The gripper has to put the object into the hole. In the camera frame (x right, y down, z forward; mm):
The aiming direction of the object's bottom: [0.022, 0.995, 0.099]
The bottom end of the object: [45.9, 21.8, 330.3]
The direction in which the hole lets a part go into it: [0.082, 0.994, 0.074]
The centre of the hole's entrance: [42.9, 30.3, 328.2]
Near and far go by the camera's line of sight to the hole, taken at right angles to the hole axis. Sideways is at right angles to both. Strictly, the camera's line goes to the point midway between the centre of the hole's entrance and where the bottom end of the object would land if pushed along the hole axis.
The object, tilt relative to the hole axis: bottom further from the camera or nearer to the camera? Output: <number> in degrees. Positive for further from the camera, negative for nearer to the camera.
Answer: +1
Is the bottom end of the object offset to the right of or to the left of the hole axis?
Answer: Right
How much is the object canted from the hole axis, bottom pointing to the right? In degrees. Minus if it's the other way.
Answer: -4
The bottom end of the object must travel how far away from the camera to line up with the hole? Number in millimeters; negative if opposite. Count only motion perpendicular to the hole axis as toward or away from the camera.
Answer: -3.2
